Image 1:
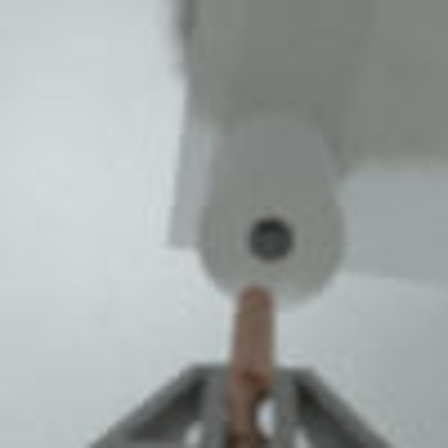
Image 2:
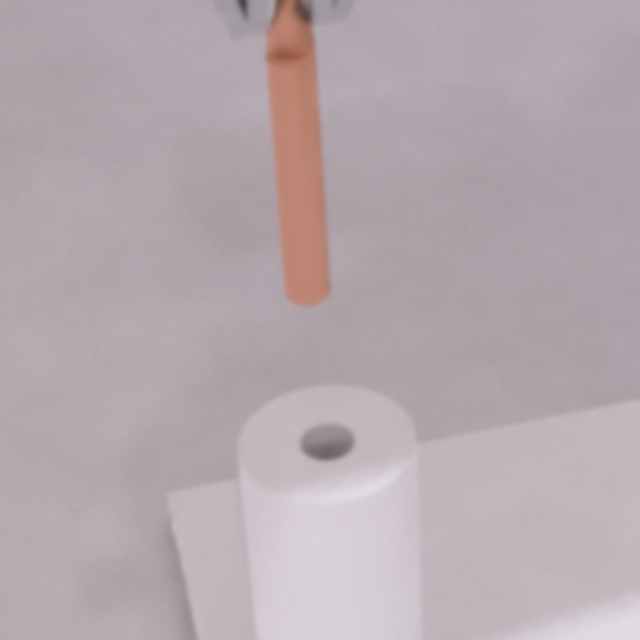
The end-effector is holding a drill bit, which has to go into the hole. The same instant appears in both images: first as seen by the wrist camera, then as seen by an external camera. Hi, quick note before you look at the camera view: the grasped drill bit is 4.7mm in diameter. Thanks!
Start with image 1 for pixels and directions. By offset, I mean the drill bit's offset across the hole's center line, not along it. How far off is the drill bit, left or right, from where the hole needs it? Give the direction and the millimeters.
2 mm left
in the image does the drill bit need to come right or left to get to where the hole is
right
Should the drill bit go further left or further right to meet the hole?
right
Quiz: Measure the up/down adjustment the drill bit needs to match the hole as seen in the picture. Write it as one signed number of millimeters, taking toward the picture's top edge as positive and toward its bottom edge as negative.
+2 mm
